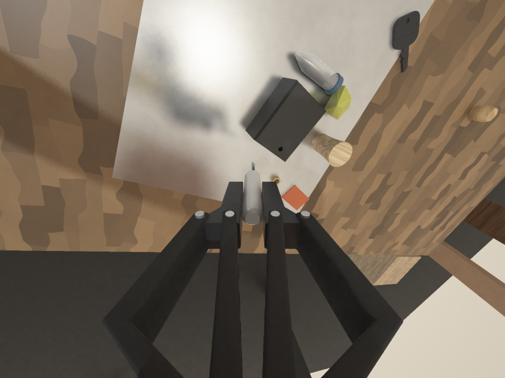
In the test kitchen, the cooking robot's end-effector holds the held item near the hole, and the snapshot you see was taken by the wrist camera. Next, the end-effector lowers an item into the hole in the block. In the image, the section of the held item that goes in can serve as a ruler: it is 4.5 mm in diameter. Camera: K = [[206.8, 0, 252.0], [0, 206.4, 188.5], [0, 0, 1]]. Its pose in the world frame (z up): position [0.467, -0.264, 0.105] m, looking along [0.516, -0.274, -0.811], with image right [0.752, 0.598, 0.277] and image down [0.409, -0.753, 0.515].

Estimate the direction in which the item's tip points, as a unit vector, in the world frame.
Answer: [0.24, 0.15, -0.96]

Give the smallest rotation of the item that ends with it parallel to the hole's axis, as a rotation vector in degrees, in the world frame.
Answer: [-8, 14, 0]

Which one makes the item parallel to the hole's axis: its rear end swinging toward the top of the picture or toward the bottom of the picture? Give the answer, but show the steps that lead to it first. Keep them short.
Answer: Tip at (252, 161)
50 mm back along its center line: (252, 189)
If it were straight, that would be at (271, 190)
The difference has a component of 1.9 px toward the top of the picture
At about 1.17 px/mm, that's 1.9 / 1.17 = 1.6 mm
Its rear end leans asin(1.6 / 50) = 2° that way, so its tip points toward the bottom of the picture
Final answer: Down

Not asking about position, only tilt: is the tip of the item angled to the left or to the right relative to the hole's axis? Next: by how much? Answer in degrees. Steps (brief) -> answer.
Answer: Tip at (252, 161)
50 mm back along its center line: (252, 189)
If it were straight, that would be at (271, 190)
The difference has a component of 18.5 px to the left
At about 1.34 px/mm, that's 18.5 / 1.34 = 13.8 mm
Its rear end leans asin(13.8 / 50) = 16° that way, so its tip points to the right
Final answer: 16° right

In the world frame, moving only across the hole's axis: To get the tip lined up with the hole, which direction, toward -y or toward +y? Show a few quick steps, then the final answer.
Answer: Move to the right ≈ 30.4 mm, along [0.78, 0.62, 0.00]
Move toward the bottom of the picture ≈ -6.3 mm, along [0.62, -0.78, 0.00]
y: 30.4 × 0.62 + -6.3 × -0.78 = 23.8 mm
Final answer: +y

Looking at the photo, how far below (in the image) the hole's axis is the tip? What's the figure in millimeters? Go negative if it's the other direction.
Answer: 6.3

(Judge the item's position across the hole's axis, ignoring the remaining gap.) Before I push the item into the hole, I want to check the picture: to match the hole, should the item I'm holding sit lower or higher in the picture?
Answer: higher
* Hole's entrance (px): (280, 149)
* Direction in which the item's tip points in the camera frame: [0.00, -0.51, 0.86]
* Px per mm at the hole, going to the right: 1.0
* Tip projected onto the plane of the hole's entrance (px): (250, 158)
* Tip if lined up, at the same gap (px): (283, 152)
